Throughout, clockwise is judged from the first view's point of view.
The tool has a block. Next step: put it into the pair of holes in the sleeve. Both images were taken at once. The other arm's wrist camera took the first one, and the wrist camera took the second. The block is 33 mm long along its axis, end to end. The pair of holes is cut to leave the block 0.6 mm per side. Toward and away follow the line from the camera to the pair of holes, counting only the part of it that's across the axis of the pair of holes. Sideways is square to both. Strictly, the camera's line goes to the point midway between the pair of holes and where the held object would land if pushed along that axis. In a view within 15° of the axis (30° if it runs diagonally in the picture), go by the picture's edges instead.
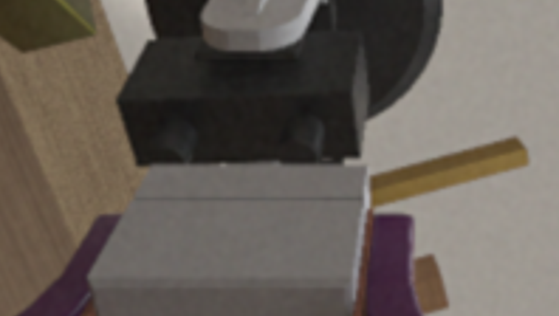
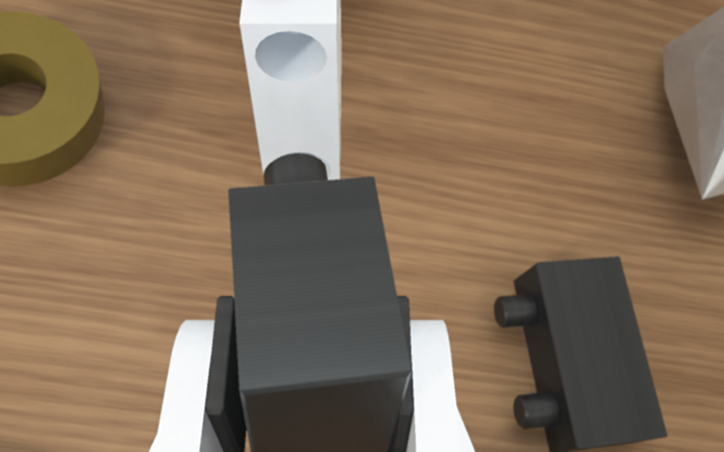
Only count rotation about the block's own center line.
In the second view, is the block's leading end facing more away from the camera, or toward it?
Away

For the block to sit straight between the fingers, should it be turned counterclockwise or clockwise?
Clockwise
